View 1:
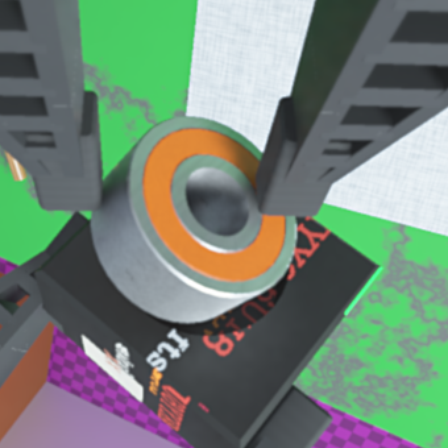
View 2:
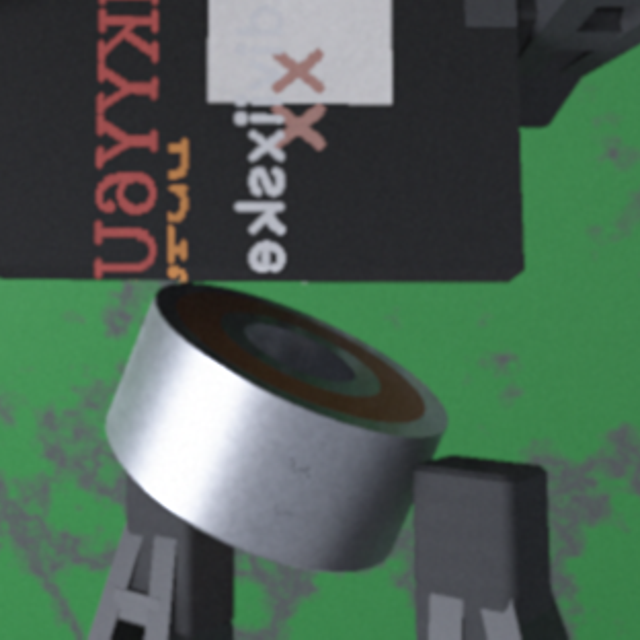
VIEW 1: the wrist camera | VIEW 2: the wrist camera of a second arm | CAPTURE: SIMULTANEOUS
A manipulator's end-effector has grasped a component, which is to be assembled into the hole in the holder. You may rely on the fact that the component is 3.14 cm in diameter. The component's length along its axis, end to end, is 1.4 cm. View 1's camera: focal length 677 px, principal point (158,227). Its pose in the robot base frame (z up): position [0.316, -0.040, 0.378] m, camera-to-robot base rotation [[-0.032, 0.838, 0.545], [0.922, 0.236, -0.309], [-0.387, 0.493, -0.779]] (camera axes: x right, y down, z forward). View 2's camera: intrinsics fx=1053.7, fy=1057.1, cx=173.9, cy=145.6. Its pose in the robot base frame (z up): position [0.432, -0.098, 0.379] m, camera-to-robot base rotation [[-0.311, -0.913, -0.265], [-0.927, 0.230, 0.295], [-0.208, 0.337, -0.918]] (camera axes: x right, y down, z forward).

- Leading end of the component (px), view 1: (174,235)
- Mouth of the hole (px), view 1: (204,252)
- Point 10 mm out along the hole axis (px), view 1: (209,228)
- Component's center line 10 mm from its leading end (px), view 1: (204,212)
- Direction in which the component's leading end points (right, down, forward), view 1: [-0.47, 0.38, 0.80]
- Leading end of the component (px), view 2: (299,352)
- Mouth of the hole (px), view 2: (251,281)
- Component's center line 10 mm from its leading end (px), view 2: (263,439)
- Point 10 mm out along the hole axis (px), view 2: (251,378)
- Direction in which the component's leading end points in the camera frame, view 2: [0.36, -0.92, -0.15]
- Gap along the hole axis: 7.0 mm
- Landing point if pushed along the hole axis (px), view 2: (299,282)
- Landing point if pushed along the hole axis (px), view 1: (172,252)
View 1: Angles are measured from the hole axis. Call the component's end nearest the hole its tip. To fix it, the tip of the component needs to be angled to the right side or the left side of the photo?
It needs to be angled to the right side.
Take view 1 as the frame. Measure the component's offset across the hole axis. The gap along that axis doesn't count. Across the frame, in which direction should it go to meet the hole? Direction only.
right
